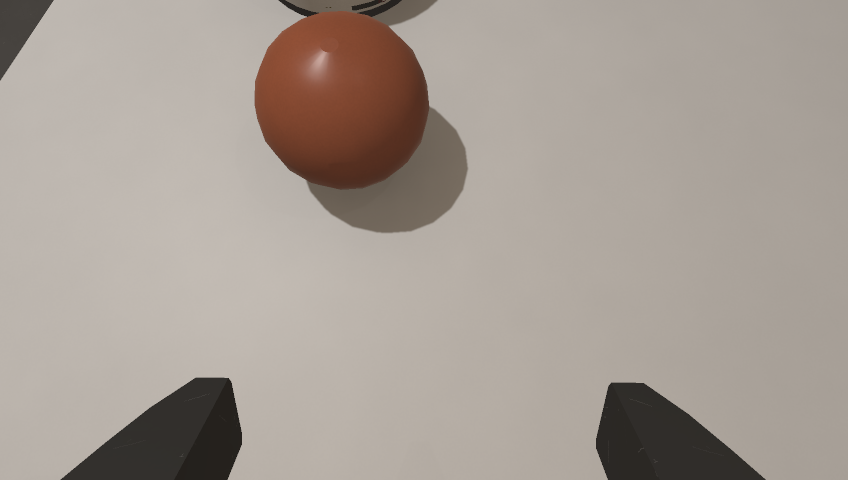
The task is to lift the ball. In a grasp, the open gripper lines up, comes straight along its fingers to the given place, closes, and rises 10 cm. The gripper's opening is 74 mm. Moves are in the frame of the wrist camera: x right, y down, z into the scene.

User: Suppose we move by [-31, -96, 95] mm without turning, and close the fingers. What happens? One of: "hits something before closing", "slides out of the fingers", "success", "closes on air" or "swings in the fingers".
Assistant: success

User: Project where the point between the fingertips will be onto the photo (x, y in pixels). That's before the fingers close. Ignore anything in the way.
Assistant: [343, 84]

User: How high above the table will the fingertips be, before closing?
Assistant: 32 mm

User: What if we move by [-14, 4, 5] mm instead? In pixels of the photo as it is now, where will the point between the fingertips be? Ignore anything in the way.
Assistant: [355, 421]

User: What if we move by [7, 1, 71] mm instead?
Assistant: [441, 343]

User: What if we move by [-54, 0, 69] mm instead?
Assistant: [263, 341]

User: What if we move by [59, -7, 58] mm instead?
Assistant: [606, 324]

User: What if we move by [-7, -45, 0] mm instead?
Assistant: [382, 187]

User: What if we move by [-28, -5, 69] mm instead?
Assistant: [340, 326]

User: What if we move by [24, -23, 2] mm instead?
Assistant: [533, 295]
